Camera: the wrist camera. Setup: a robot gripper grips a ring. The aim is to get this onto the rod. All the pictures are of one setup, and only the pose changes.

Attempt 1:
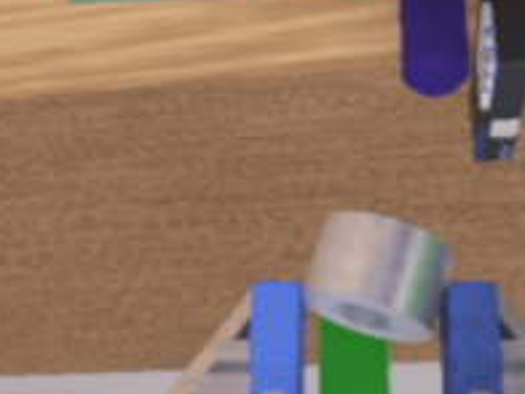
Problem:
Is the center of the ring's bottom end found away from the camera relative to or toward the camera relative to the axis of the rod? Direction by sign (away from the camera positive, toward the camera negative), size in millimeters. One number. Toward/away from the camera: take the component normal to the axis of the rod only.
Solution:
3.4

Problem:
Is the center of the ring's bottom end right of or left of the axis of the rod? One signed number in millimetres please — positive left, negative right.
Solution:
7.9
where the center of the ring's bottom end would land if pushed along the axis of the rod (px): (385, 101)

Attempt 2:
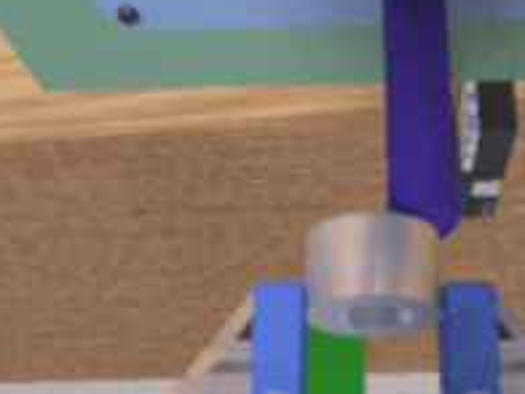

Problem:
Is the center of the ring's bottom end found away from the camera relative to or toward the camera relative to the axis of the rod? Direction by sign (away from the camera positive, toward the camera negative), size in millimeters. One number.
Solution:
0.3

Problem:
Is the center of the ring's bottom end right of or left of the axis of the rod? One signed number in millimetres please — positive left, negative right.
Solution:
7.6
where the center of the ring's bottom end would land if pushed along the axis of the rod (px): (372, 237)

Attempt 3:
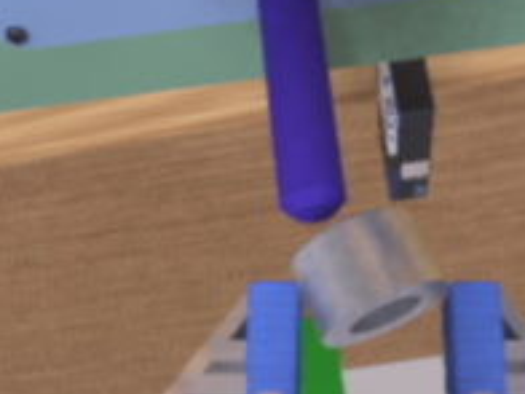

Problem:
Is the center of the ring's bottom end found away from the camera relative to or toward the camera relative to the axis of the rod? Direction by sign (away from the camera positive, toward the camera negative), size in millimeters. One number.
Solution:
-2.0

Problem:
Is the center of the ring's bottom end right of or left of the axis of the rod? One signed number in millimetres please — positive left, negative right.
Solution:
-4.8
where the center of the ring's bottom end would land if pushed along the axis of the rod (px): (345, 204)

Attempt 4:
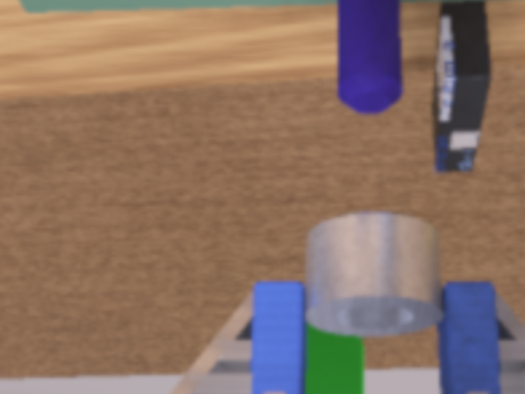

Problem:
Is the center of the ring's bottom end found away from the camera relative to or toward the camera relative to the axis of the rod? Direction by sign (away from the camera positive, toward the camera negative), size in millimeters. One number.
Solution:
0.0

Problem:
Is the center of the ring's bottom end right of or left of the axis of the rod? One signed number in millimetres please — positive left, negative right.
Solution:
0.0
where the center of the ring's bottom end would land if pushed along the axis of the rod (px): (370, 103)

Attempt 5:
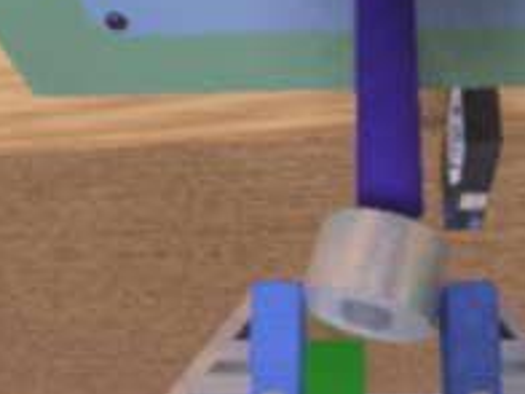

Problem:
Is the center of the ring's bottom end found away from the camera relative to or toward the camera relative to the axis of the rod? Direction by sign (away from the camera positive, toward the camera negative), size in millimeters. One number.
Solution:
-2.9

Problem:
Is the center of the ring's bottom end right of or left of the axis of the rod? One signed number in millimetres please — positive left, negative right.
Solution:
0.6
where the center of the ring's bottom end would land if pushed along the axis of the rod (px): (386, 216)

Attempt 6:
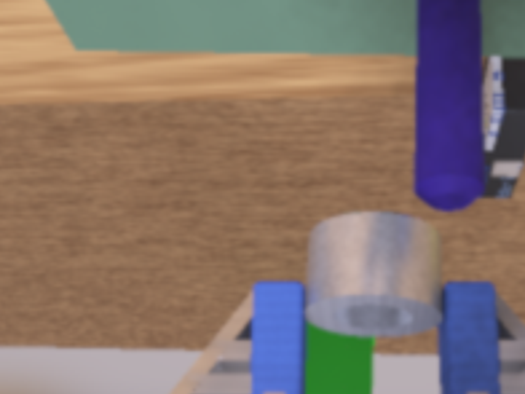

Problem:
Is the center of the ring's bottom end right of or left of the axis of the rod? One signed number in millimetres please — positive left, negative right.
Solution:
10.7
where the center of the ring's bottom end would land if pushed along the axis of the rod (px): (376, 200)

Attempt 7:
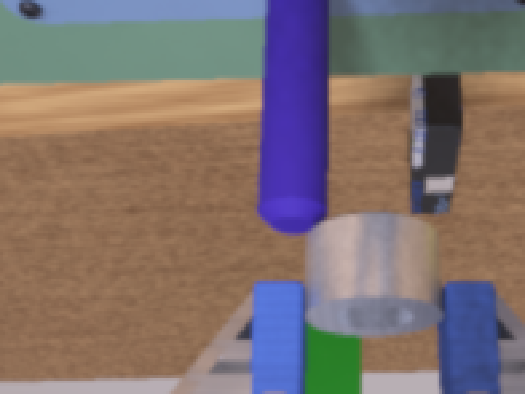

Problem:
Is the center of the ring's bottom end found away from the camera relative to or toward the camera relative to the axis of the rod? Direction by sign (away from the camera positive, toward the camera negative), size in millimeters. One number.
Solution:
0.4

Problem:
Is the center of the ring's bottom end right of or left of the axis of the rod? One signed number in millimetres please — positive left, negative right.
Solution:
-11.6
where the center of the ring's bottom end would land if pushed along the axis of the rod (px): (372, 227)

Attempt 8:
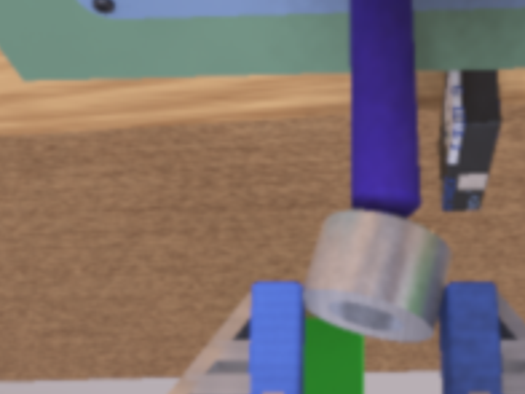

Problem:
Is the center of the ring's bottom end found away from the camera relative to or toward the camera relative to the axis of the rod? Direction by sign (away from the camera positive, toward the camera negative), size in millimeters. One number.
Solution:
0.0

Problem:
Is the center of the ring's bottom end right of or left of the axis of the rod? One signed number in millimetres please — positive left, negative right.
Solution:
0.0
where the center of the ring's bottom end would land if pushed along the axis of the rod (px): (386, 216)
